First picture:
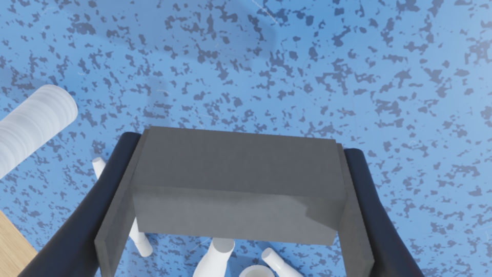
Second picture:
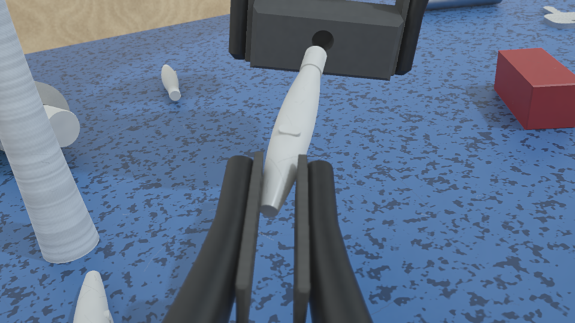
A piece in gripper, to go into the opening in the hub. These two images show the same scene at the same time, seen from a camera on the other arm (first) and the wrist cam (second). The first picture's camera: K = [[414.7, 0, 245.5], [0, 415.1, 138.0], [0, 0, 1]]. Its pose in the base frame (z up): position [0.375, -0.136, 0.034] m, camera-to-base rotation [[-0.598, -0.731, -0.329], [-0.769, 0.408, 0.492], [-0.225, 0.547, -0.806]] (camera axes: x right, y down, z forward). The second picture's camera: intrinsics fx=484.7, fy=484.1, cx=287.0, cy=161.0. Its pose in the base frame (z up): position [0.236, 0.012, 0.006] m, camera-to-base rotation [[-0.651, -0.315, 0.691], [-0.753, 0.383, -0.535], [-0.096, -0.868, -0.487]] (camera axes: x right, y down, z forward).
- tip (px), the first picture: (223, 242)
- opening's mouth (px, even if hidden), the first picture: (234, 215)
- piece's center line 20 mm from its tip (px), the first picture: (211, 269)
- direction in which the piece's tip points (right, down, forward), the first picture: [0.22, -0.58, -0.78]
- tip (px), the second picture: (316, 54)
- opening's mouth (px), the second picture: (322, 41)
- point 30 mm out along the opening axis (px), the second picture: (327, 88)
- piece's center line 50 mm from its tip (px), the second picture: (271, 201)
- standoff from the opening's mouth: 10 mm
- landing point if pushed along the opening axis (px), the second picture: (315, 40)
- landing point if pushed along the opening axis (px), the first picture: (224, 214)
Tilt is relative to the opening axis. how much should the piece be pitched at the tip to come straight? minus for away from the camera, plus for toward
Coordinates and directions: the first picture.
-13°
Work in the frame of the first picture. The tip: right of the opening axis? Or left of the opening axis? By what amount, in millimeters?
left, 2 mm
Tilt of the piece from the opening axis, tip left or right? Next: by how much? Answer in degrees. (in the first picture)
right, 9°
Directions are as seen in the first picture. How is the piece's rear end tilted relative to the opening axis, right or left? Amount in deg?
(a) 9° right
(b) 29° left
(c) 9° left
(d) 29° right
c
